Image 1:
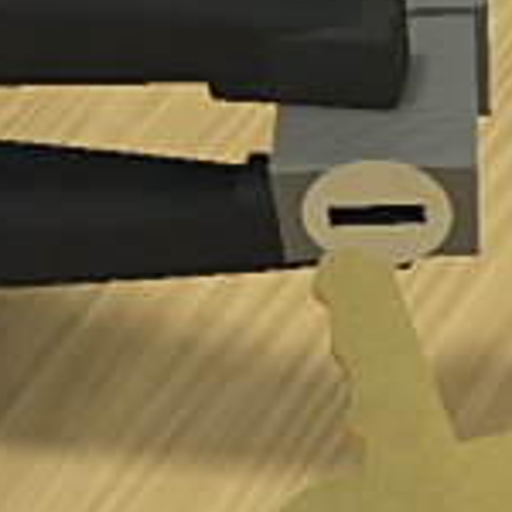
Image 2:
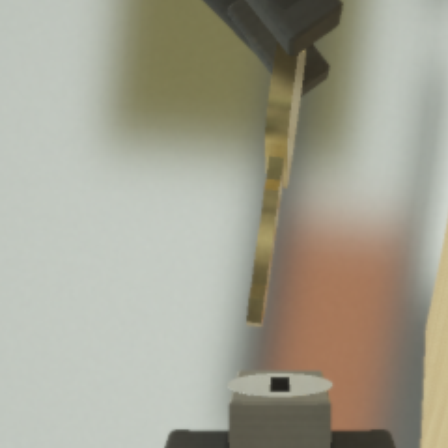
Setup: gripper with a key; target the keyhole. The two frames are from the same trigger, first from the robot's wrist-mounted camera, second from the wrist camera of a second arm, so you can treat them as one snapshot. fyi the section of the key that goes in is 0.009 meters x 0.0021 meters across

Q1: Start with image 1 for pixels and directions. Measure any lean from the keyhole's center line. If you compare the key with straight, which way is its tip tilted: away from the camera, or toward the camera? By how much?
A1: Toward the camera, 5.3 degrees
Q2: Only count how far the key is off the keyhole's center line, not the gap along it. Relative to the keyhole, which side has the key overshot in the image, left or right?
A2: Left
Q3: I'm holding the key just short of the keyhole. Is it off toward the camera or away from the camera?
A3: It's off toward the camera.
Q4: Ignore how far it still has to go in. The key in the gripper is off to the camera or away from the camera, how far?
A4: To the camera, 3 mm.
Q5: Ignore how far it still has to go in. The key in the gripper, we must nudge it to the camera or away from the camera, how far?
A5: Away from the camera, 3 mm.
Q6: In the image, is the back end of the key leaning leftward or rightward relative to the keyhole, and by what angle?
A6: Rightward, 18.5°
